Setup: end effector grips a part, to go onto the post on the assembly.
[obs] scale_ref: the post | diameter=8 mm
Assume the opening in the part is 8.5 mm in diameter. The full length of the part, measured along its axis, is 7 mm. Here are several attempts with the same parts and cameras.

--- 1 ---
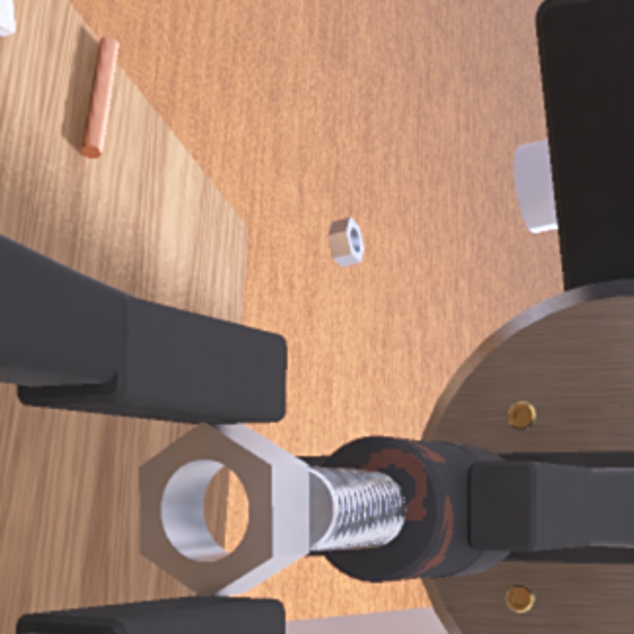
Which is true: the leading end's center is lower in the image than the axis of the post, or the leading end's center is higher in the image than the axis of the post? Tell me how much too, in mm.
0 mm
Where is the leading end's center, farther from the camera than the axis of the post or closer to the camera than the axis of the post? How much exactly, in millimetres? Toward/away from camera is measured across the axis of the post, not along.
farther, 1 mm
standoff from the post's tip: 8 mm

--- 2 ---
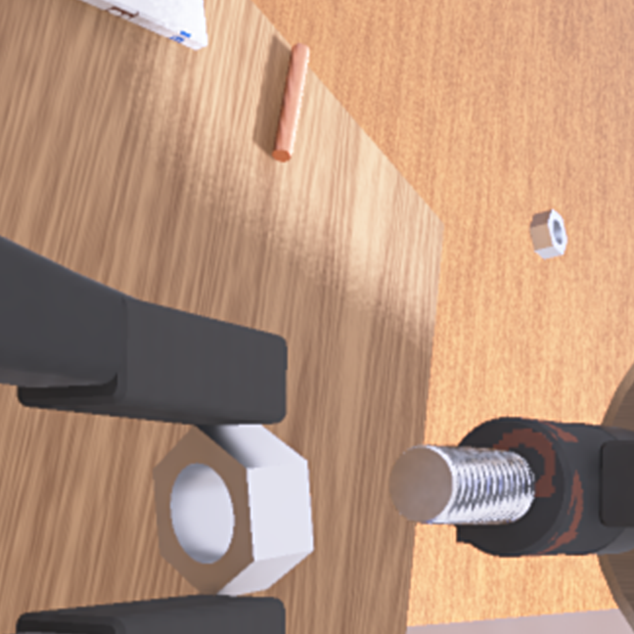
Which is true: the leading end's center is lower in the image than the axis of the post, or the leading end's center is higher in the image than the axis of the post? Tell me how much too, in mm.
lower, 2 mm
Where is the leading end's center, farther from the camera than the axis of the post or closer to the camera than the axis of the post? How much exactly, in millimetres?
farther, 3 mm
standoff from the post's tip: 21 mm

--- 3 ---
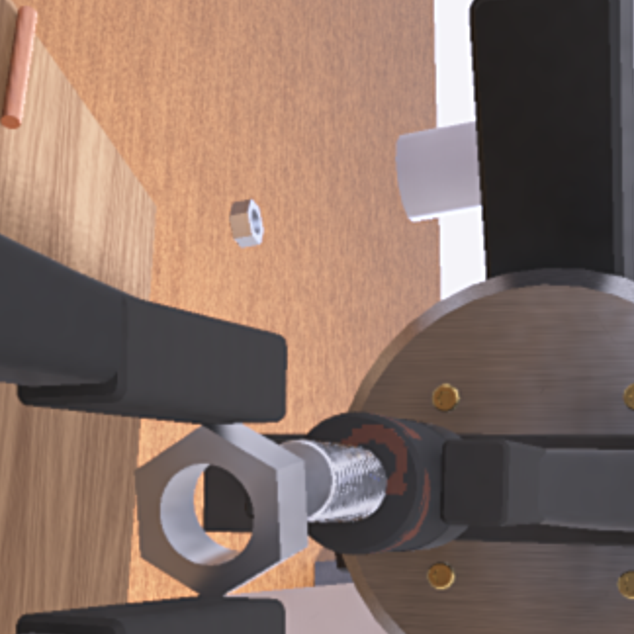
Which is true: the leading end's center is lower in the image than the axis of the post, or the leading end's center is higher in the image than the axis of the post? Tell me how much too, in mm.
lower, 2 mm
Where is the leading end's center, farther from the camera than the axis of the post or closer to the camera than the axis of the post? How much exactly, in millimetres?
farther, 1 mm
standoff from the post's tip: 11 mm

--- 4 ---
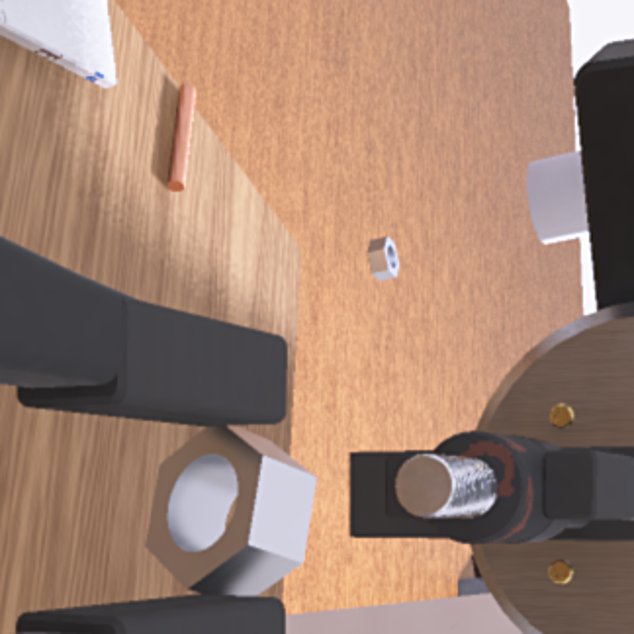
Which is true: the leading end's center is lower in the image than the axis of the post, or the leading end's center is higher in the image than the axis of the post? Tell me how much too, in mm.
lower, 4 mm
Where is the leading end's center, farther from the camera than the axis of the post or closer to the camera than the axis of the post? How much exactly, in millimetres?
closer, 5 mm
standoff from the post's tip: 52 mm

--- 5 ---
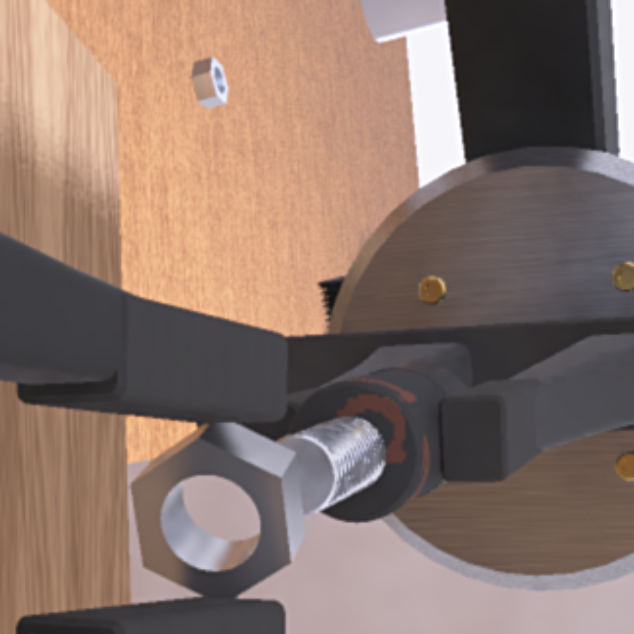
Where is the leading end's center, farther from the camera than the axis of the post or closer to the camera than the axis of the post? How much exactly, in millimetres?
farther, 2 mm
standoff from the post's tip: 12 mm

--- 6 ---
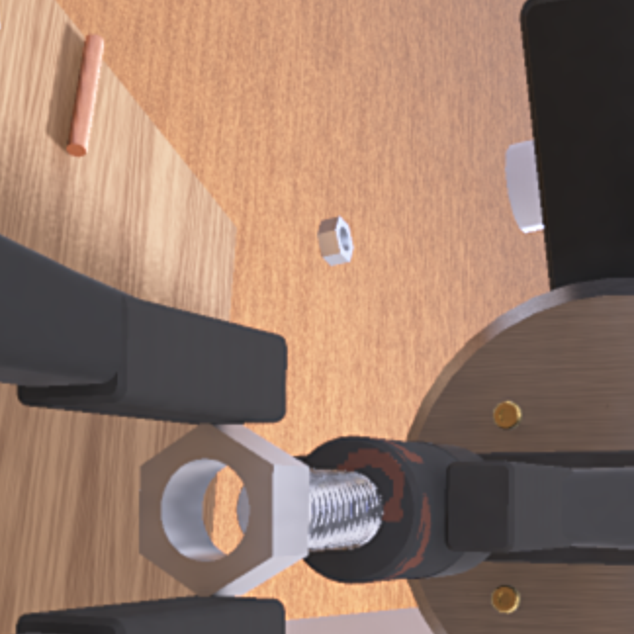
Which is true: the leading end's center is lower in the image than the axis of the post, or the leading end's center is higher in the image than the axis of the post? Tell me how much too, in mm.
0 mm
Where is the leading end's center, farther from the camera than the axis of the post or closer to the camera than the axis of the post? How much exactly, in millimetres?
0 mm
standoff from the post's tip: 5 mm

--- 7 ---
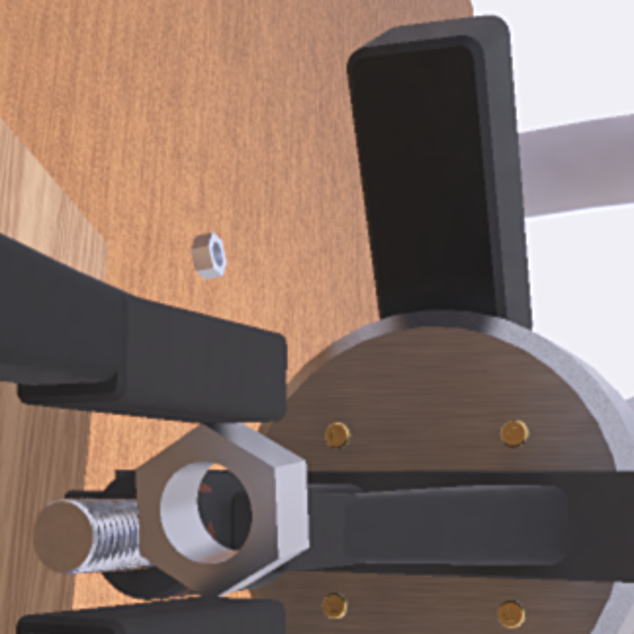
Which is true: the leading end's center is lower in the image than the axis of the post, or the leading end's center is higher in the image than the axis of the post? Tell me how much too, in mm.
higher, 3 mm
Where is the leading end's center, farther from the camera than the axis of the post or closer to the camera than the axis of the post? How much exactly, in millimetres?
closer, 25 mm
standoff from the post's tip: 11 mm

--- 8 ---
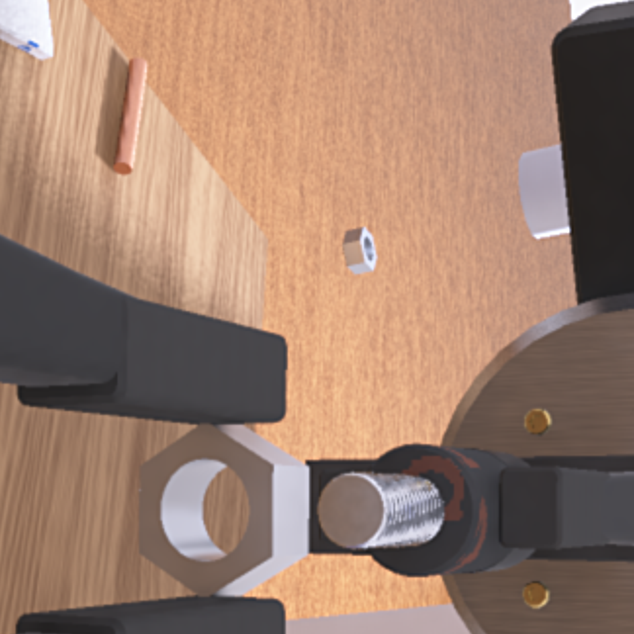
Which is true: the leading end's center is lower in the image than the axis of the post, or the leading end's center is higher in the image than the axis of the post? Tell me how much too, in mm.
0 mm
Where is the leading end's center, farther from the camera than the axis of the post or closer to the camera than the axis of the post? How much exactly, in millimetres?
0 mm
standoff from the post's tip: 23 mm
